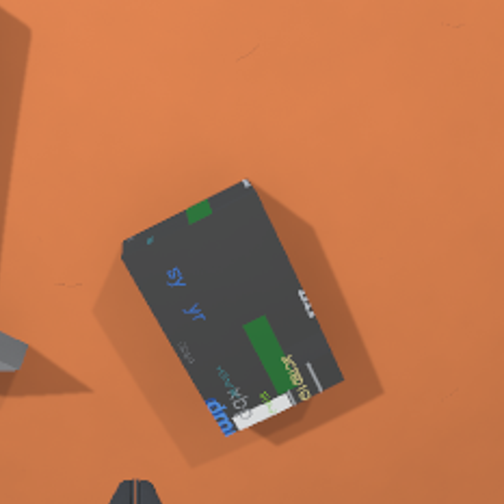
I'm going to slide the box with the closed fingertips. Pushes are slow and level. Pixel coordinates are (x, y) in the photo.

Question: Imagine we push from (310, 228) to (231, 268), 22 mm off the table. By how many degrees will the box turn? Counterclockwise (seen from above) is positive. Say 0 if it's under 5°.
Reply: 20
